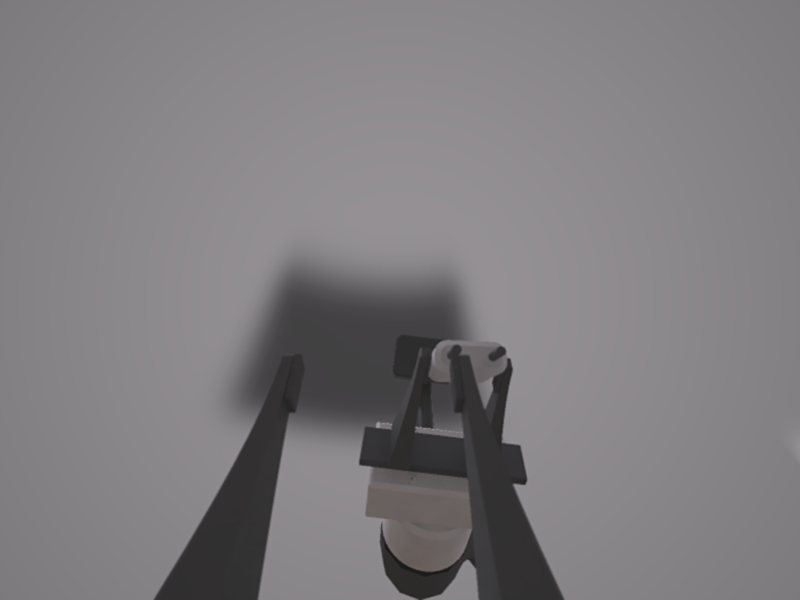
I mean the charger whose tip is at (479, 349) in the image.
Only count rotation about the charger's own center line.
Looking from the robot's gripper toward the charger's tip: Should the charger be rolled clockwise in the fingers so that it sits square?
no
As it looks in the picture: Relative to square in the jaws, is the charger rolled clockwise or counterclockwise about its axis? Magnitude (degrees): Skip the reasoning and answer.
5° counterclockwise
